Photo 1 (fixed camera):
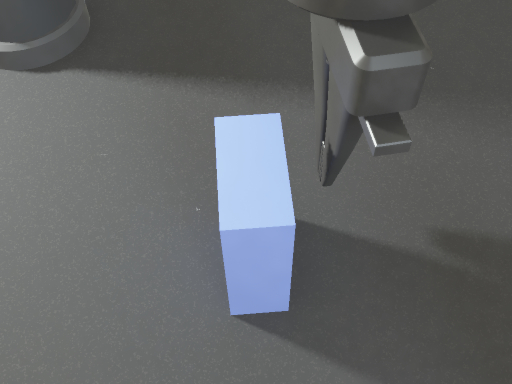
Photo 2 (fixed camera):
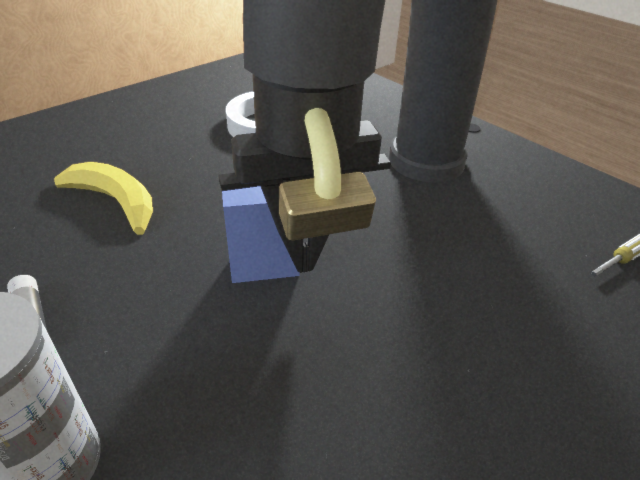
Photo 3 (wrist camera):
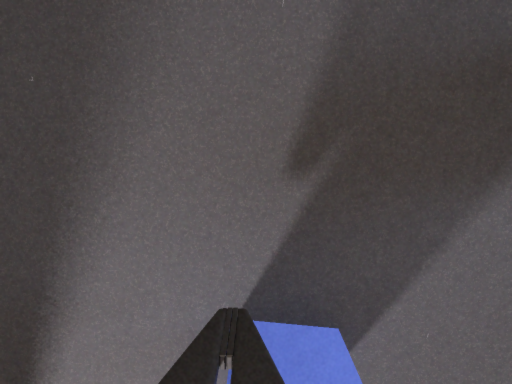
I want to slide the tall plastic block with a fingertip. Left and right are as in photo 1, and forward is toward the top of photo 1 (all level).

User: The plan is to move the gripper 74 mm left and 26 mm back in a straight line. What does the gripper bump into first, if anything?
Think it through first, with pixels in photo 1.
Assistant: Path of the gripper's tip: [324, 177] to [181, 219]
Height above the table: 31 mm to 31 mm
After 21 mm, a finger hits the tall plastic block at [279, 113].
Answer: The tall plastic block
